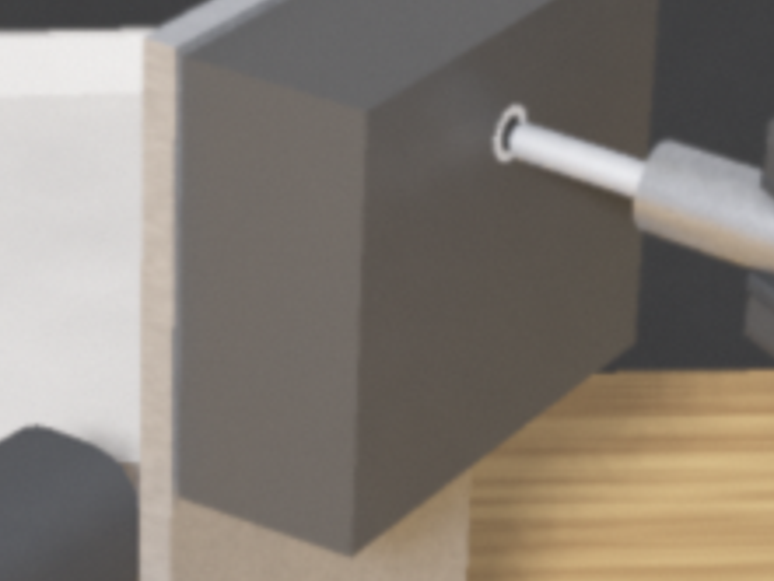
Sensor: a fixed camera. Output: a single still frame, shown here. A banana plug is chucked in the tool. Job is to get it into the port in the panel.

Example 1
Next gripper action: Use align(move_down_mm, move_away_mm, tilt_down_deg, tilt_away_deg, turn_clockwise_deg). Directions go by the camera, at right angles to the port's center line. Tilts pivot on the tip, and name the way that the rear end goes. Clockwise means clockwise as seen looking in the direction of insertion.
align(-0.4, 0.5, -2, -1, 0)
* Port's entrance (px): (510, 133)
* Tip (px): (515, 138)
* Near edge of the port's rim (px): (501, 130)
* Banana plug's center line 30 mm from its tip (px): (752, 217)
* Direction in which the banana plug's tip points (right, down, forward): [-0.89, -0.31, 0.32]
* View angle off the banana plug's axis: 65°
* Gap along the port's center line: 1.1 mm
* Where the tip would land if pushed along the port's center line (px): (507, 136)
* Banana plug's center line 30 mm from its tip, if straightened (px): (752, 210)
